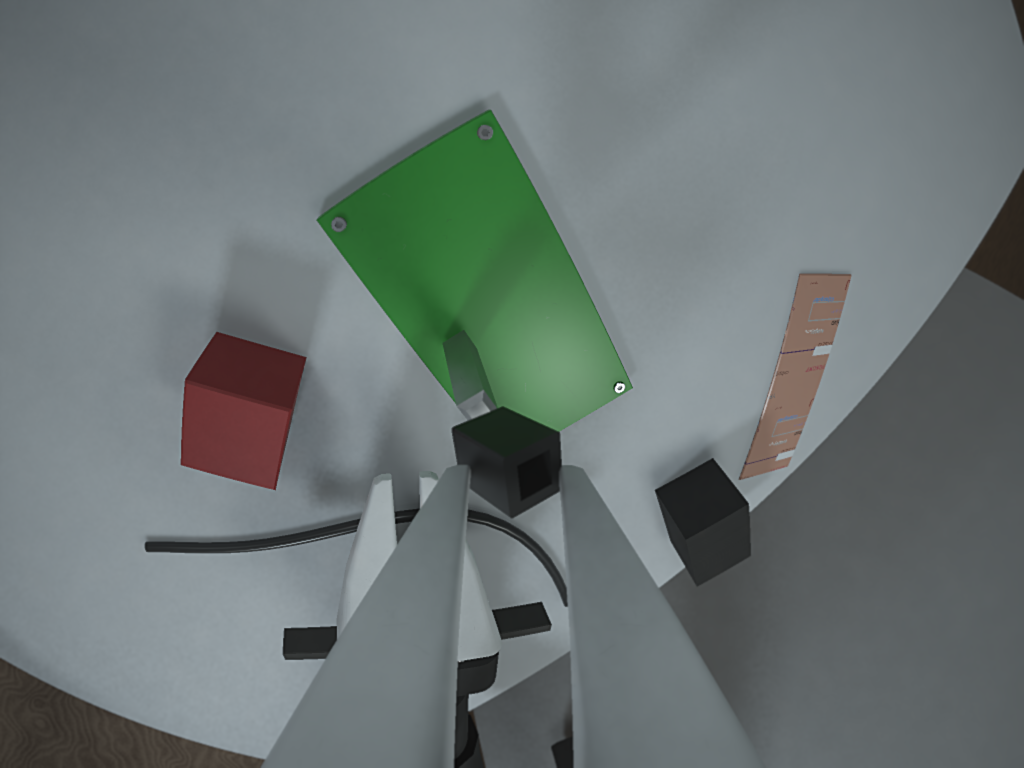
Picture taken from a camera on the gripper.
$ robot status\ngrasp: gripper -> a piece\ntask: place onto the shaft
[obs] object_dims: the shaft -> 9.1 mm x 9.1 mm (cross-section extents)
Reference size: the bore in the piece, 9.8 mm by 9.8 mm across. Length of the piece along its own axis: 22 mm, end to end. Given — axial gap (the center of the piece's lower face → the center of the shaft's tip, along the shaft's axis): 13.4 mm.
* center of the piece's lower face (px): (481, 444)
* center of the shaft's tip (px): (479, 412)
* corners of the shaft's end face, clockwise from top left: (465, 410), (482, 400), (492, 413), (475, 423)
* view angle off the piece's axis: 41.4 degrees
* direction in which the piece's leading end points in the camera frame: [-0.62, -0.24, 0.75]
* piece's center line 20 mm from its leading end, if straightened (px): (496, 497)
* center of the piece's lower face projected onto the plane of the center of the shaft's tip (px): (473, 415)
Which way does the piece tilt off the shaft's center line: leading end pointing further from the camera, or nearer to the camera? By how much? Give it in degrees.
further, 7.0 degrees
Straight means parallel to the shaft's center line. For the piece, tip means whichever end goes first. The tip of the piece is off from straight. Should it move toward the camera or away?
toward
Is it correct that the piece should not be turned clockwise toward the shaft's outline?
Yes
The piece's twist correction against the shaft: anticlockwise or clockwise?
The twist correction is anticlockwise.
